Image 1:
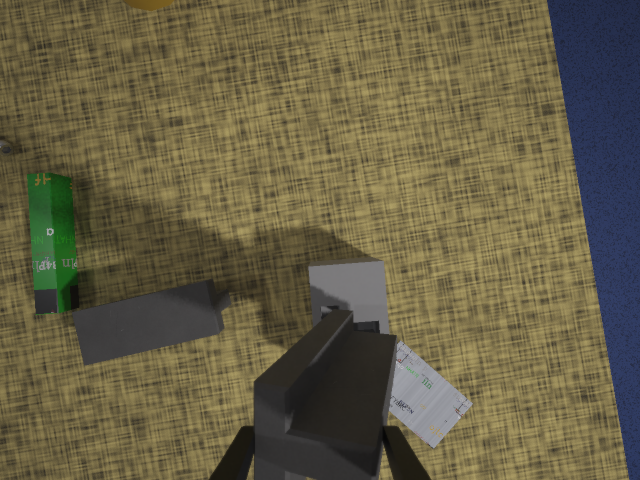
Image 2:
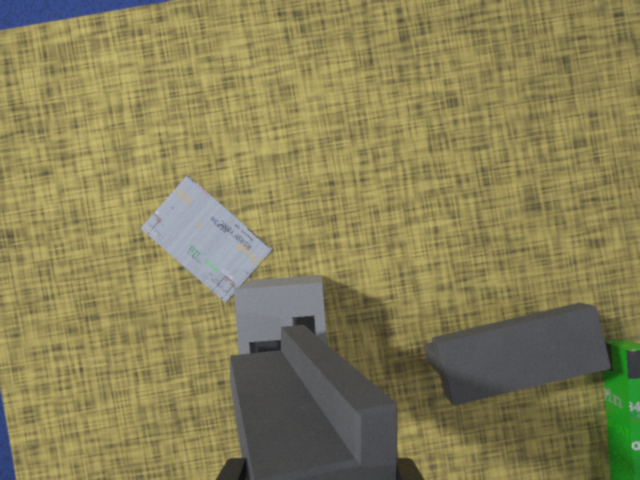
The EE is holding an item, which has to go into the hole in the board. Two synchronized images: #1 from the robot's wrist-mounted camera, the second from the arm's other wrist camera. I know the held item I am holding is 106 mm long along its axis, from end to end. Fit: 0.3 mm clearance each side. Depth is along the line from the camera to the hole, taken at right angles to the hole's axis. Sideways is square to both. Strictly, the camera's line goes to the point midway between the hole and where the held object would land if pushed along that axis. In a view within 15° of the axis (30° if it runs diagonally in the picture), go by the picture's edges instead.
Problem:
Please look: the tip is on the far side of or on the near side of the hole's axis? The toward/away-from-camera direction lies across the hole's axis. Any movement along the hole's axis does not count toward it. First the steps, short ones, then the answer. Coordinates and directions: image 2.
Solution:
Image 2: tip at (267, 363), hole at (283, 351)
Image 1: tip at (364, 342), hole at (351, 333)
Let g be the gap along the axis, d the offset away from image 2's camera, and s the offset to the right in image 2
s ≈ -6.1 mm
In image 2 it looks 8.8 mm out along the axis: 0.32 g + 0.95 d + 0.04 s = 8.8
In image 1 it looks 8.0 mm out along the axis: 0.32 g - 0.74 d - 0.6 s = 8.0
Solving: g = 20.0 mm, d = 2.8 mm
Answer: far side
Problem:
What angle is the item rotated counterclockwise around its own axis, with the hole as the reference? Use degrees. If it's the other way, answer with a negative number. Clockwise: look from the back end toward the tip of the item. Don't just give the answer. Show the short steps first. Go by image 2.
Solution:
Across its tip, its midline runs from (232, 367) to (301, 360)
Matched to the hole, that would run from (232, 370) to (301, 357)
So it's rolled about 4° clockwise
Answer: -4
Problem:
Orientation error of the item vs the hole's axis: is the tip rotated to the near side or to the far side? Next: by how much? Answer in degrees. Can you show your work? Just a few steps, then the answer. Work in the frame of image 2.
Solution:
Tip at (267, 363)
50 mm back along its center line: (287, 402)
If it were straight, that would be at (249, 407)
The difference has a component of 14.4 px to the near side
At about 2.37 px/mm, that's 14.4 / 2.37 = 6.1 mm
Its back end leans asin(6.1 / 50) = 7° that way, so its tip points to the far side
Answer: far side, 7 deg
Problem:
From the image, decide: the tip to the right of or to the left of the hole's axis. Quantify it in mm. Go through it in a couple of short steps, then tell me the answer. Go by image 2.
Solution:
Tip at (267, 363), hole at (283, 351)
Gap along the axis ≈ 19.9 mm
Pushed straight in, it lands at (272, 352)
Its miss has a component of 9.9 px left
Scale that way ≈ 1.61 px/mm
Offset = 9.9 / 1.61 = 6.1 mm
Answer: left, 6.1 mm
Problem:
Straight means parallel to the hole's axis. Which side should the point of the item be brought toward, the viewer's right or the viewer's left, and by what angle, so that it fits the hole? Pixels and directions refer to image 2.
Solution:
The viewer's right, 17°
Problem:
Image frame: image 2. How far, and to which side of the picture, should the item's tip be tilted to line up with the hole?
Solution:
17° to the right
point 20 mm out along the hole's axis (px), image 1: (354, 342)
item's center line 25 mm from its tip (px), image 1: (357, 357)
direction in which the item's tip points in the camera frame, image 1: [0.31, -0.01, 0.95]
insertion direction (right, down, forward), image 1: [0.00, 0.00, 1.00]
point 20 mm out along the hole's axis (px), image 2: (279, 363)
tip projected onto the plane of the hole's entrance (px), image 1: (360, 332)
